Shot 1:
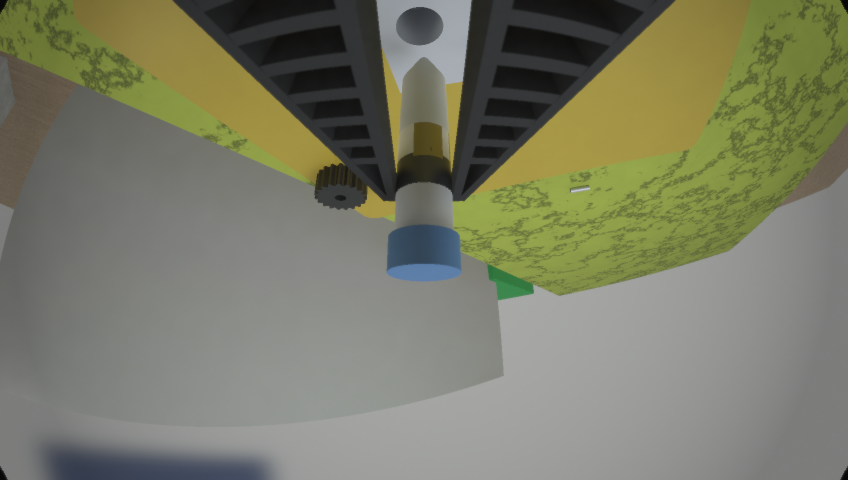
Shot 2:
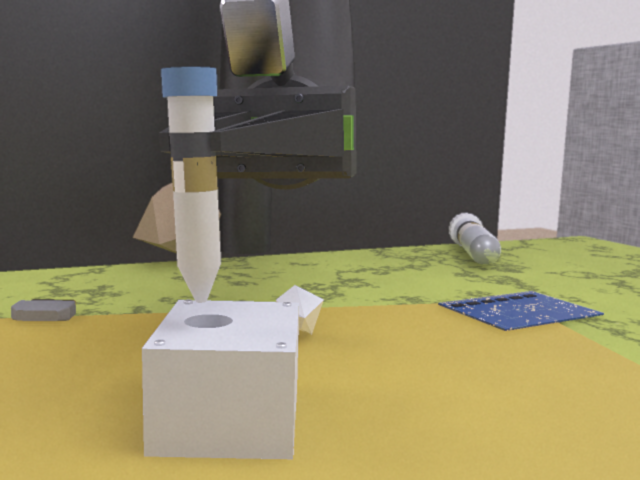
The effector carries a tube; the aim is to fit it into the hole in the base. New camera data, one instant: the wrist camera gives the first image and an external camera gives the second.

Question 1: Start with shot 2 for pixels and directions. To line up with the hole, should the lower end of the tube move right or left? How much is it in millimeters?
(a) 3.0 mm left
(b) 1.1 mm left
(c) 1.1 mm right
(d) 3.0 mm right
d

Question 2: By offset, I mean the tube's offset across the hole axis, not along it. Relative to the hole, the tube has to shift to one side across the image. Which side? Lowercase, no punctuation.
right

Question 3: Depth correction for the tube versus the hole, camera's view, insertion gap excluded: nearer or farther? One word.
farther

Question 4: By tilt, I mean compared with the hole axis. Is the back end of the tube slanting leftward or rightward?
It slants leftward.

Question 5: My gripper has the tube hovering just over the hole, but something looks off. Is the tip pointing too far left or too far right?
Too far right.
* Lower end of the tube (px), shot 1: (424, 60)
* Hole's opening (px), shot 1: (419, 26)
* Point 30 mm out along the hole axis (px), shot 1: (422, 63)
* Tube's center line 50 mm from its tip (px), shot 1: (424, 148)
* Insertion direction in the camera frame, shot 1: [-0.04, -0.93, 0.36]
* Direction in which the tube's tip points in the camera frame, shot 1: [0.00, -0.94, 0.34]
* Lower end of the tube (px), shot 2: (201, 301)
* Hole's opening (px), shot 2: (208, 321)
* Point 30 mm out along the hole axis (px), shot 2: (208, 252)
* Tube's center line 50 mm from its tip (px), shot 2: (194, 179)
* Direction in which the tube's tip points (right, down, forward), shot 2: [0.02, 0.98, 0.18]
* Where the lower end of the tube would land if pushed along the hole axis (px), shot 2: (201, 329)
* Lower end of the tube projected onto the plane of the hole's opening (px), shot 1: (422, 47)

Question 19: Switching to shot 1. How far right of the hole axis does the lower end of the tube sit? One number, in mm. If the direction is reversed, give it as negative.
0.6

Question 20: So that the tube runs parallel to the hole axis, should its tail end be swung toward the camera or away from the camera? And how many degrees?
Toward, 1 deg
